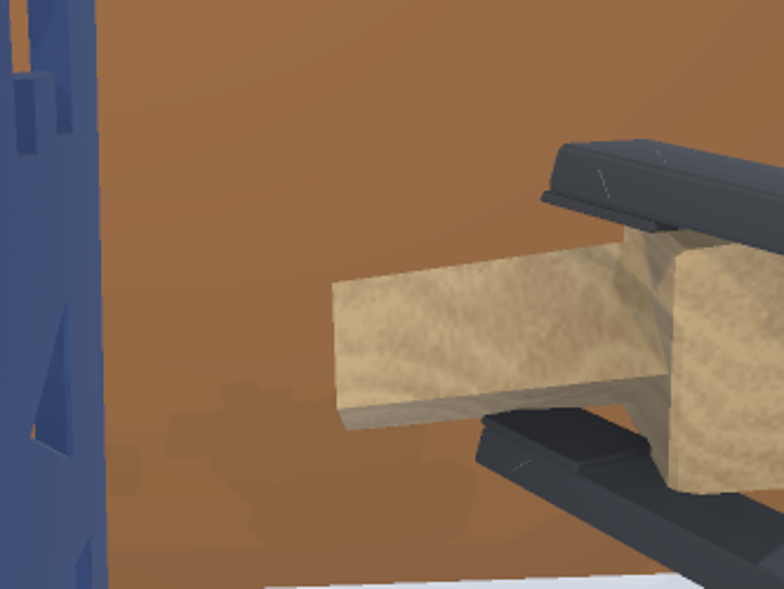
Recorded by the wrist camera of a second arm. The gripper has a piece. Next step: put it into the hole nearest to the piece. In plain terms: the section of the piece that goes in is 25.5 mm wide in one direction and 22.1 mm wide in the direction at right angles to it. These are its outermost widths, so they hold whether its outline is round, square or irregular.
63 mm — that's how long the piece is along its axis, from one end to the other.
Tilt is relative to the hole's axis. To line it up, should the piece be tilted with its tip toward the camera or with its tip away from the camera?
Tilt it 3° with its tip toward the camera.

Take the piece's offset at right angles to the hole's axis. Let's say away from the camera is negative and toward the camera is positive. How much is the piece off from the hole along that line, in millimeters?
-4.7 mm

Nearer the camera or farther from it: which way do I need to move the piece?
Nearer the camera.

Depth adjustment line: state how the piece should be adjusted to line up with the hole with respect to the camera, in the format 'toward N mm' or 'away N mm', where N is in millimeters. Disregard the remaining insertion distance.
toward 4.7 mm

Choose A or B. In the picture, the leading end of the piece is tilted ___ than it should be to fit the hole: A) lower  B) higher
A

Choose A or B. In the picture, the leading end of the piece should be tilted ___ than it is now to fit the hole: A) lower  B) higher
B

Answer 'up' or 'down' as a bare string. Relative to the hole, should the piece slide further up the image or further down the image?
down

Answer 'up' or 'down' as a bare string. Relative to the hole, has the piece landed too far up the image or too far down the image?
up

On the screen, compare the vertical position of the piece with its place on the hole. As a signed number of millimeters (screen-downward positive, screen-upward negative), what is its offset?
-5.9 mm
